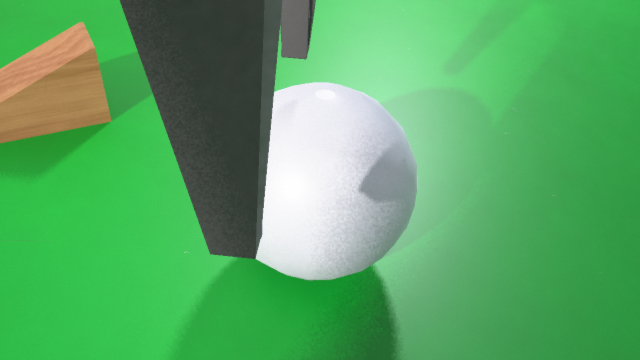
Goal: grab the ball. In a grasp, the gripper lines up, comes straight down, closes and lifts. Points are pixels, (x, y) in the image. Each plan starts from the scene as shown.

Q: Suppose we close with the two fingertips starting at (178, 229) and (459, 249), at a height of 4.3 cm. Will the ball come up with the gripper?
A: No.

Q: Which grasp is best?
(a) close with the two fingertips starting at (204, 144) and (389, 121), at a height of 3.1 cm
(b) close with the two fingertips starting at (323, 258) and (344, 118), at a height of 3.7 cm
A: (b)

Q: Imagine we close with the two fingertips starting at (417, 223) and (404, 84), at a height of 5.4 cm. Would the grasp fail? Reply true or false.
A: true

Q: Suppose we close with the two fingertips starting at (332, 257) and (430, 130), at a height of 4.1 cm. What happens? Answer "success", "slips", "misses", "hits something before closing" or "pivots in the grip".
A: slips

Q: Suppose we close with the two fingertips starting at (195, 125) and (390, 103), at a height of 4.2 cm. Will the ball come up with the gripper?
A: No.
